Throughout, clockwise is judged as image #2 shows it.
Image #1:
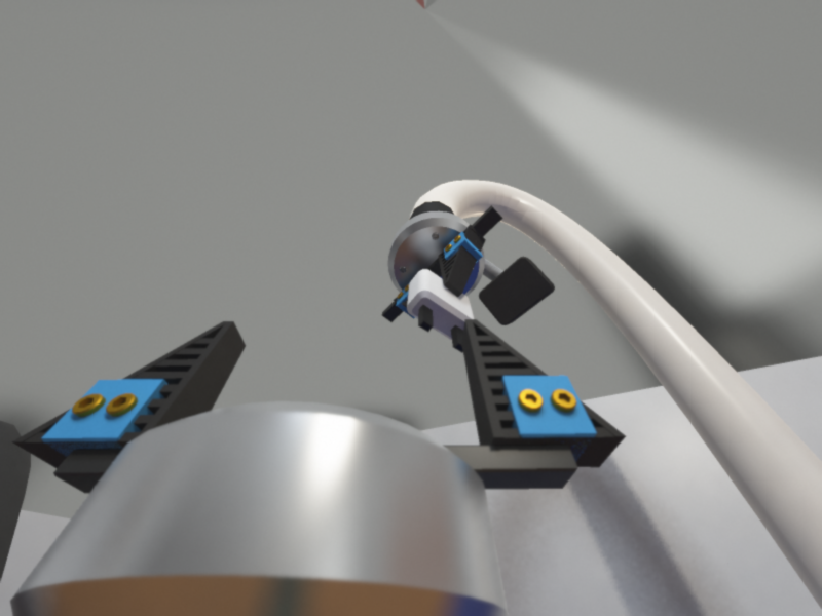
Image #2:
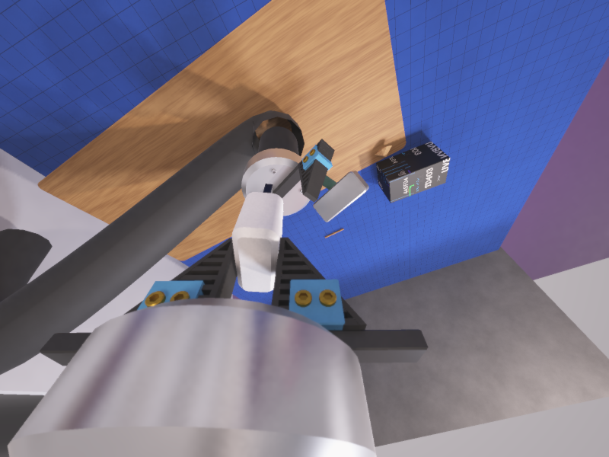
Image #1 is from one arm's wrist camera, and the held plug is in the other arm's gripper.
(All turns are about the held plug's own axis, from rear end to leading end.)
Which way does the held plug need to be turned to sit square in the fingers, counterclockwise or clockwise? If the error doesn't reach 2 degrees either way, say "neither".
Counterclockwise

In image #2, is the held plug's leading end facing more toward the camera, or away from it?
Away
